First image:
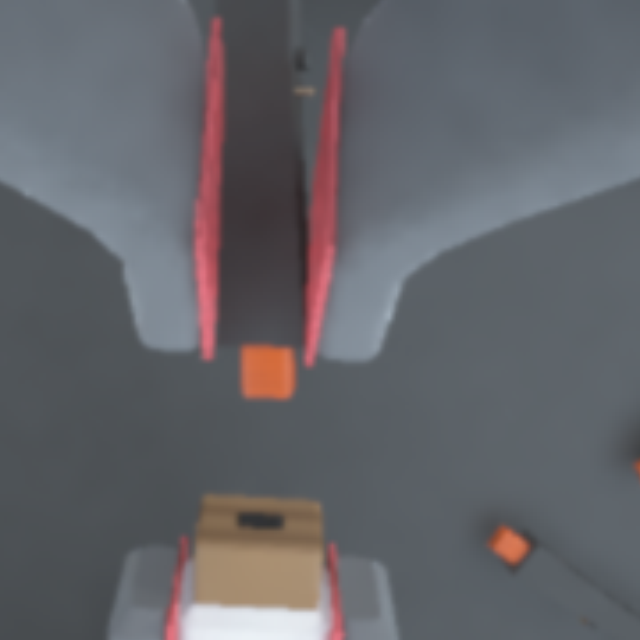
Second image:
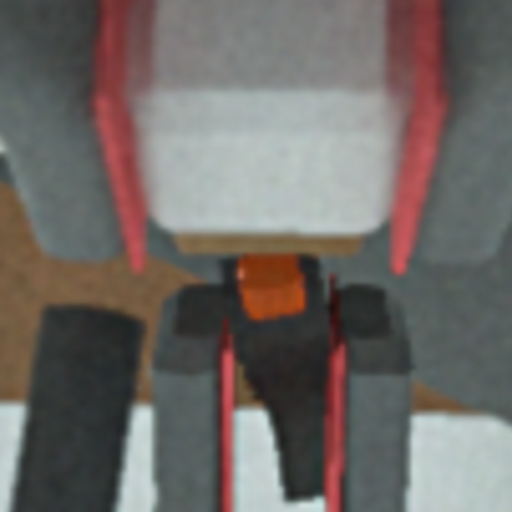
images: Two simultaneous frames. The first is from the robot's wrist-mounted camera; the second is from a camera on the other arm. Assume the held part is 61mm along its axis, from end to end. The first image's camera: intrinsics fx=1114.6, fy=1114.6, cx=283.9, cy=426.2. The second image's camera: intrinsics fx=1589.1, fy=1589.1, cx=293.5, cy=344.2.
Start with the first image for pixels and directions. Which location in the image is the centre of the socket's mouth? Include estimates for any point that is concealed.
[260, 520]
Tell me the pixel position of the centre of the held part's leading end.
[268, 390]
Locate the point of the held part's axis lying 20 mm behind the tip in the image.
[262, 174]
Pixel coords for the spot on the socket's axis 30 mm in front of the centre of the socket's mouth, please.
[279, 220]
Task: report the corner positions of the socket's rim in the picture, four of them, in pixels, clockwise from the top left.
[236, 511], [284, 514], [285, 530], [235, 527]
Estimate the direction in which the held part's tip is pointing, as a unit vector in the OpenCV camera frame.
[0.02, 0.91, 0.41]
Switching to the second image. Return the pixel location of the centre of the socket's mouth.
[269, 179]
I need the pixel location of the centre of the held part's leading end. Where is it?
[268, 270]
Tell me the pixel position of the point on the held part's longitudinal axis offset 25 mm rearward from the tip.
[291, 370]
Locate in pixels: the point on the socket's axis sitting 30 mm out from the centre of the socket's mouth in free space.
[268, 319]
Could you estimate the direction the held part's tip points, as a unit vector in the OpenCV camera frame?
[-0.07, -0.32, -0.95]
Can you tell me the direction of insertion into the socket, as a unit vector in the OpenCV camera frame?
[0.02, -0.29, -0.96]
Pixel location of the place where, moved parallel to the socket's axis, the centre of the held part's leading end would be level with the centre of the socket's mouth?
[269, 197]
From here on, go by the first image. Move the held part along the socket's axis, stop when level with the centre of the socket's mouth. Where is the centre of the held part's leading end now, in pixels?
[260, 526]
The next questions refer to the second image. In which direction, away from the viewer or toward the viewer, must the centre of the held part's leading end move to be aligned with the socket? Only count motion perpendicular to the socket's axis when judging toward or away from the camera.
Away
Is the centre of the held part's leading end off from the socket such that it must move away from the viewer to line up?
Yes
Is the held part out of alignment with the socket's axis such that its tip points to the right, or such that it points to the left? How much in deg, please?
Left, 5°
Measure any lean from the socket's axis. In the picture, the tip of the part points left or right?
left
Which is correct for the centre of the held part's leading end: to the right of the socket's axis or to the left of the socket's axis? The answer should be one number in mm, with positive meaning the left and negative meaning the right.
0.0
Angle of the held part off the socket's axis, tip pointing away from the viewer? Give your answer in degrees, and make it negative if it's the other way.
1
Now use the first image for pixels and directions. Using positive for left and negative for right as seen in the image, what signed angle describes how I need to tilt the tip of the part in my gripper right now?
5°
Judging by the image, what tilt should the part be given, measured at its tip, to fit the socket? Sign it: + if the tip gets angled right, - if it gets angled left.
-5°
